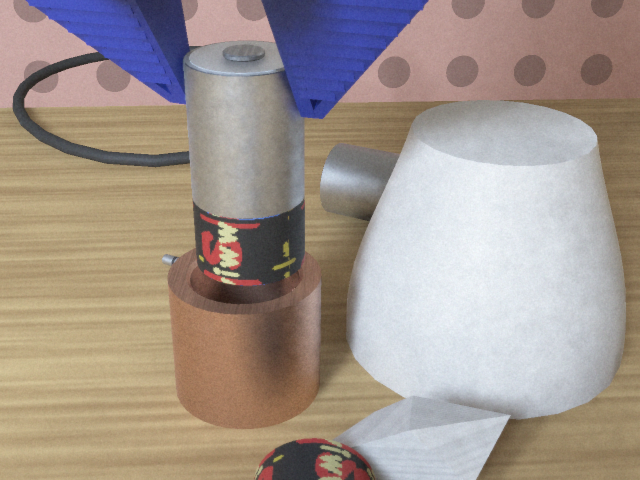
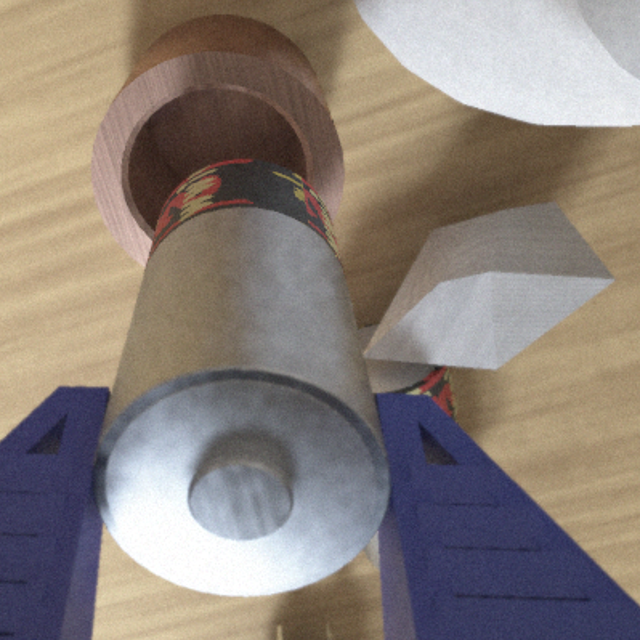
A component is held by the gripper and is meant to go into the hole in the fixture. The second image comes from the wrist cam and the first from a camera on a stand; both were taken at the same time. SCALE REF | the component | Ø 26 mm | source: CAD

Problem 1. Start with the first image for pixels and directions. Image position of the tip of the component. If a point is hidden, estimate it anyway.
(251, 258)

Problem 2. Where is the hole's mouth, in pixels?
(244, 273)

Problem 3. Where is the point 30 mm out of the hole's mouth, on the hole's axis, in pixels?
(241, 163)

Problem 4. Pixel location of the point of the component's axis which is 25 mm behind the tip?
(247, 163)

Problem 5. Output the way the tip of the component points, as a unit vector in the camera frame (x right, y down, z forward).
[-0.01, 0.88, 0.47]

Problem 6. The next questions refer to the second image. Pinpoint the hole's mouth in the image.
(217, 179)

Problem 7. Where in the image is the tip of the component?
(244, 242)

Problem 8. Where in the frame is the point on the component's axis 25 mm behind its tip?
(243, 335)

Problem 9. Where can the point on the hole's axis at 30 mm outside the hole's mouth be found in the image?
(207, 269)

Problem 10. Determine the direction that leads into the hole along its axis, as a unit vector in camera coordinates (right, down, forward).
[0.03, -0.42, 0.91]

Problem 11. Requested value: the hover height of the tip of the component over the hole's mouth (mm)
8

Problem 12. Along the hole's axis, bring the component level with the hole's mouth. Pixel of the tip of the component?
(244, 219)

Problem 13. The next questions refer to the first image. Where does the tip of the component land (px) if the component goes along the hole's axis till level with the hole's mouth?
(251, 288)

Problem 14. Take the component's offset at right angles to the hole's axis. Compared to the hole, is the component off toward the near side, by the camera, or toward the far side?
Toward the near side, 8 mm.

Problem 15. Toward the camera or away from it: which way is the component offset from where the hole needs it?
Toward

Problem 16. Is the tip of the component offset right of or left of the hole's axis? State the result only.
Right
